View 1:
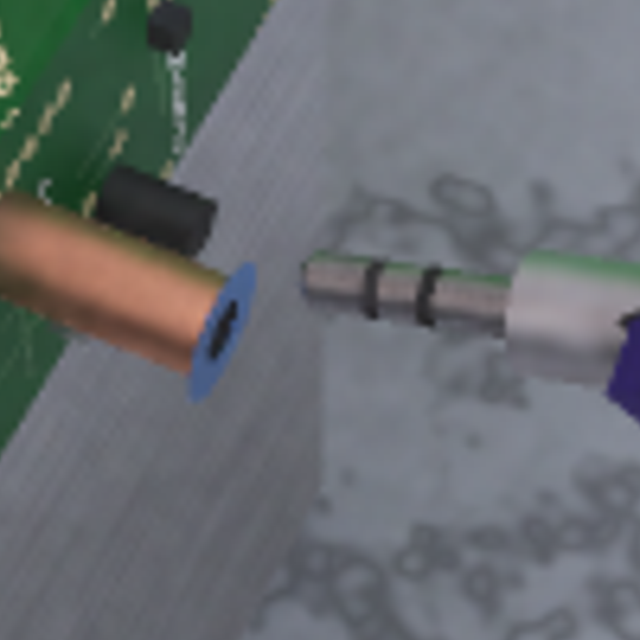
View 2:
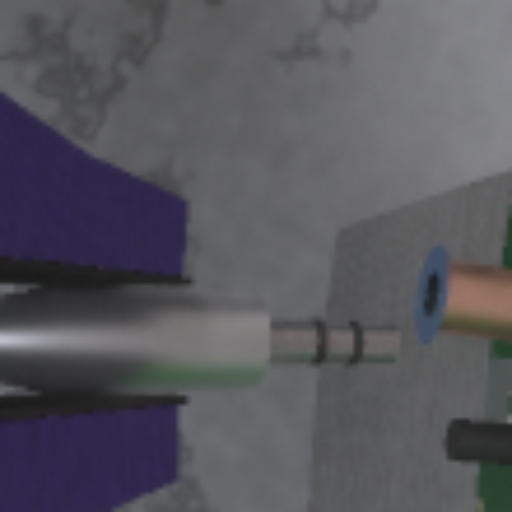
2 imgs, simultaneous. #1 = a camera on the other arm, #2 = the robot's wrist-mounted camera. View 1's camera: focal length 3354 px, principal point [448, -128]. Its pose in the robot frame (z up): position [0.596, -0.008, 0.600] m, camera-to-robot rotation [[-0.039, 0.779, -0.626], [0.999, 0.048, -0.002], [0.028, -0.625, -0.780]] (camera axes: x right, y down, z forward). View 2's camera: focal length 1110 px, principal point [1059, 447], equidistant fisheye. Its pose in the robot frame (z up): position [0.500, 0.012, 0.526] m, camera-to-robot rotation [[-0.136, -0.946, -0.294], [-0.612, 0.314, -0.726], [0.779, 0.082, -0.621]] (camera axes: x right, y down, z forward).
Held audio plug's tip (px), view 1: [308, 278]
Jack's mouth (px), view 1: [222, 331]
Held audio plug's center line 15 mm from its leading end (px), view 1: [546, 314]
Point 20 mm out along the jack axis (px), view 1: [537, 461]
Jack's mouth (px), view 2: [432, 294]
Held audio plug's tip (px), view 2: [394, 343]
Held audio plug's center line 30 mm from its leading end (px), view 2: [60, 339]
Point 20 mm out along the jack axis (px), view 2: [212, 262]
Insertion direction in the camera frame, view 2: [0.62, 0.06, 0.78]
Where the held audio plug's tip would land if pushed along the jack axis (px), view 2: [430, 348]
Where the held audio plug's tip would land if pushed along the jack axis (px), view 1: [257, 257]
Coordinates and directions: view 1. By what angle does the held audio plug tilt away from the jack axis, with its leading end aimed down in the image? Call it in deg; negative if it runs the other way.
12
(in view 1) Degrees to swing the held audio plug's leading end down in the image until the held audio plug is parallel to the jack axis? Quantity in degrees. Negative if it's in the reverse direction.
-12
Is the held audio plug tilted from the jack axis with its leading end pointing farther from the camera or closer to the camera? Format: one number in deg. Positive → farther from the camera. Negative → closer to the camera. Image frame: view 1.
12
